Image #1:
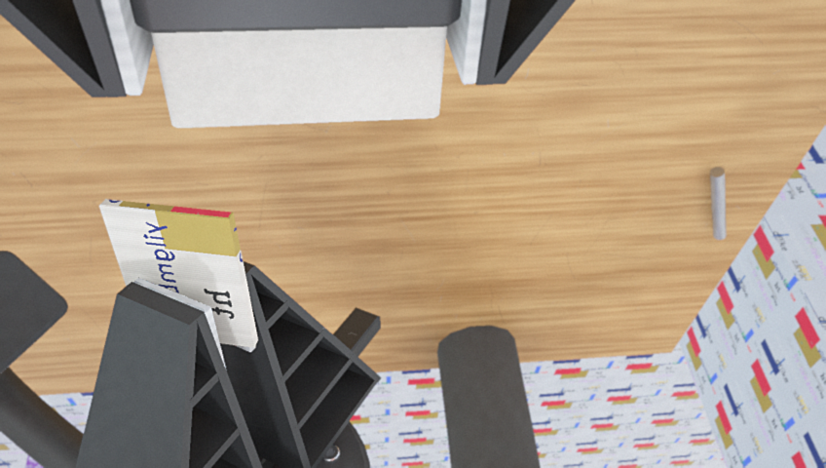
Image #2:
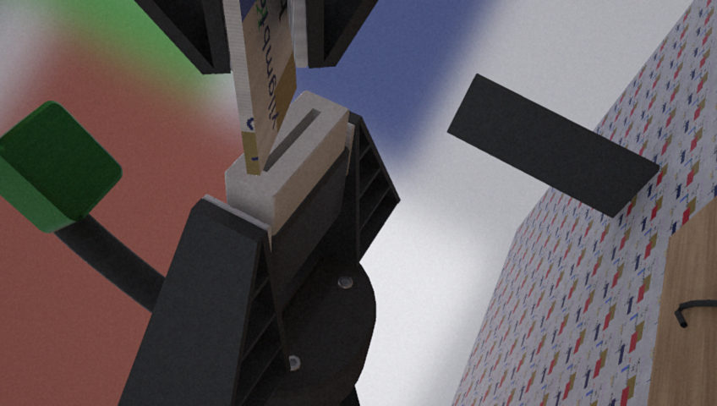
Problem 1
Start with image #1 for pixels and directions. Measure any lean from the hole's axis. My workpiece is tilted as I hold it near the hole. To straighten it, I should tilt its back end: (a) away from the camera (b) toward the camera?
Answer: a
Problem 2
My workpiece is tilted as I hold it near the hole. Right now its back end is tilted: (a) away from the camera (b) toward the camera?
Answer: b
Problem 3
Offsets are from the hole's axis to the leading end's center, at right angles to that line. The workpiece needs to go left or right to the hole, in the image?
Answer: Right
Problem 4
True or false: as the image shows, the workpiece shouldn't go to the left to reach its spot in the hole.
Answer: True
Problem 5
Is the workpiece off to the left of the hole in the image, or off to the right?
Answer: It's off to the left.
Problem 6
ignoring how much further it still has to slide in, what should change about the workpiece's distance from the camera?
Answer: make it closer
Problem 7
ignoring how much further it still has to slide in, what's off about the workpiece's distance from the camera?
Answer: it's too far
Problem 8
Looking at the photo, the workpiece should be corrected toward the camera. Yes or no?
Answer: Yes
